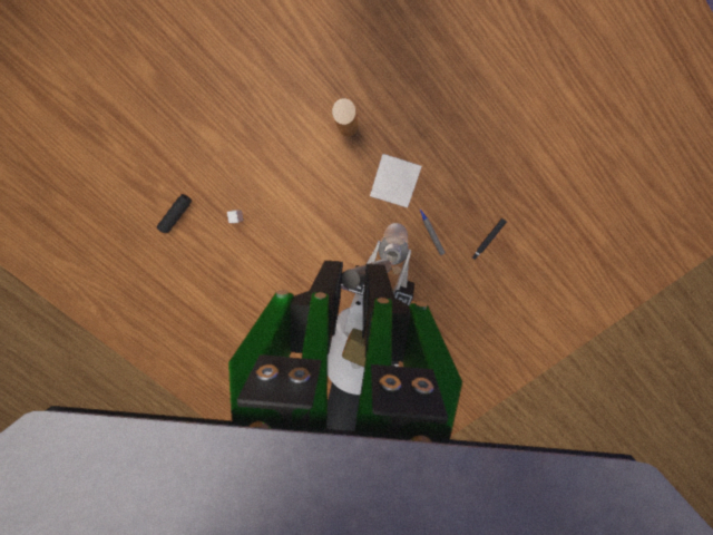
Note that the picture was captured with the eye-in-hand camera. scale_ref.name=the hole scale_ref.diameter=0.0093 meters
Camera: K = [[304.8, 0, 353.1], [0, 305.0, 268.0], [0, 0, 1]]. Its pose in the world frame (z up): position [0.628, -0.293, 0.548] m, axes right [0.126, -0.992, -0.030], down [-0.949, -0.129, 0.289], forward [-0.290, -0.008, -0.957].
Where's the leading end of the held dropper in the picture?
(390,263)
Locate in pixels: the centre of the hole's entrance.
(392,256)
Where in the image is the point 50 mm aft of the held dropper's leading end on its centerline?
(372,270)
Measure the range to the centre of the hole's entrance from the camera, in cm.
25.9 cm
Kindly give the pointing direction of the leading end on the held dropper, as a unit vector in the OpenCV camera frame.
[0.35, -0.11, 0.93]
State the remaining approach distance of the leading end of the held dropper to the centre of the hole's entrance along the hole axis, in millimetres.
Unclear from nearly end-on: about 2 to 28 mm. A side view would help.
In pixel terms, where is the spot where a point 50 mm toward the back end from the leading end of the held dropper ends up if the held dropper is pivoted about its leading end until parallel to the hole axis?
(387,283)
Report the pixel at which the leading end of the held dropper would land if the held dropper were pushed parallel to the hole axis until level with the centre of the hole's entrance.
(391,260)
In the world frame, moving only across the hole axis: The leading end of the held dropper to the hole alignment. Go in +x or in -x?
+x
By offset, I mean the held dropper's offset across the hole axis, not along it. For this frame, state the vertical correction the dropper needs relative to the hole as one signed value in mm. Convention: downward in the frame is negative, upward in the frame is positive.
+3 mm
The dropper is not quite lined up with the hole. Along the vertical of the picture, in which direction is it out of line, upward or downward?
Downward
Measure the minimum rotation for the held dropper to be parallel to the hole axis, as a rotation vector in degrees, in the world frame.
[13, -7, 1]
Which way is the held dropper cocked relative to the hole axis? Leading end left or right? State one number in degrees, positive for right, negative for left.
11
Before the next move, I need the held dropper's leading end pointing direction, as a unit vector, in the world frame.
[-0.12, -0.34, -0.93]
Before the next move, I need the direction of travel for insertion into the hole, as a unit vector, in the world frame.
[0.00, -0.13, -0.99]
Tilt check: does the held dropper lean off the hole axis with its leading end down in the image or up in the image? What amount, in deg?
Down, 9°
